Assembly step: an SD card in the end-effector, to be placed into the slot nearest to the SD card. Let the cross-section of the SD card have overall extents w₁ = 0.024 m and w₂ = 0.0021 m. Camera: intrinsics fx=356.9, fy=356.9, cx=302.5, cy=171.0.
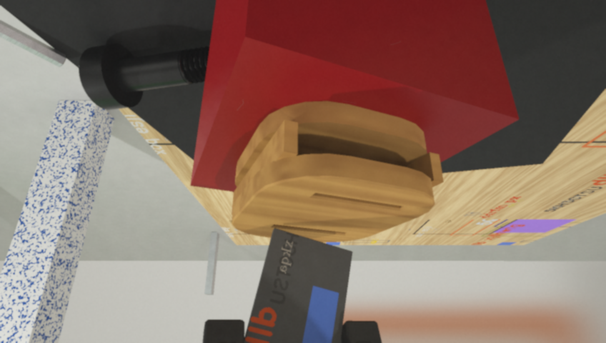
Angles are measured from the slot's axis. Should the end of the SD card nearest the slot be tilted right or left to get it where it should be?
left
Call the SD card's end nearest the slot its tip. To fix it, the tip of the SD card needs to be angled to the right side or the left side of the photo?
It needs to be angled to the left side.
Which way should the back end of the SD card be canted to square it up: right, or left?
It should be canted right.
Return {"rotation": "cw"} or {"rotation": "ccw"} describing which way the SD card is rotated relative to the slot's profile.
{"rotation": "ccw"}
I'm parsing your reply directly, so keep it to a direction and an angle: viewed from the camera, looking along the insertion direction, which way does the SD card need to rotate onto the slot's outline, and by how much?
clockwise 8°
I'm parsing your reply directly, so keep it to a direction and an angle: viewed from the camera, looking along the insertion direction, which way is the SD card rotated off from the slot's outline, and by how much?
counterclockwise 8°
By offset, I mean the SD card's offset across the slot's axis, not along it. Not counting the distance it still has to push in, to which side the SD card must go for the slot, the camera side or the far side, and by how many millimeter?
To the far side, 3.6 mm.
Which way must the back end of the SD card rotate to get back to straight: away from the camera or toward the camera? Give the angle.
Away from the camera, 8°
